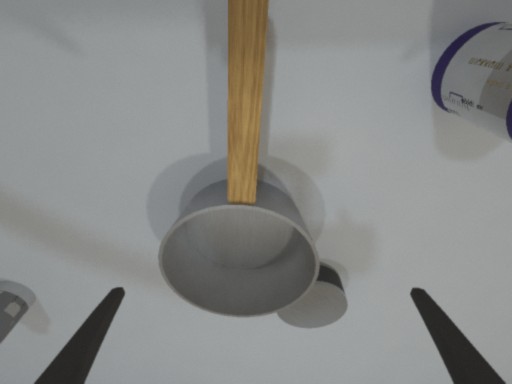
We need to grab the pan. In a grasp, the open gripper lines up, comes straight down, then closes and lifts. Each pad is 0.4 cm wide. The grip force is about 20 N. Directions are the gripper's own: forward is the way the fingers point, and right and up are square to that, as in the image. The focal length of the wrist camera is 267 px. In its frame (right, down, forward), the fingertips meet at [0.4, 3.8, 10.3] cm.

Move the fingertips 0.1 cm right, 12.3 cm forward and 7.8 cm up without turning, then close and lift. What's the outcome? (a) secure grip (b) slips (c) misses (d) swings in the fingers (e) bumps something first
d

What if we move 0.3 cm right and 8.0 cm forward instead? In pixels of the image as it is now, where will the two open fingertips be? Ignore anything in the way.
[182, 184] and [356, 183]

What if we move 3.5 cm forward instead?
[155, 230] and [376, 229]

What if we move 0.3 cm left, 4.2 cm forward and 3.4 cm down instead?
[166, 266] and [353, 266]

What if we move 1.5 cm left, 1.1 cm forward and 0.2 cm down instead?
[103, 270] and [361, 270]

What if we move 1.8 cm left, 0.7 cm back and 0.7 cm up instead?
[58, 294] and [372, 295]

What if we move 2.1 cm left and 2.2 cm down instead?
[90, 322] and [344, 324]
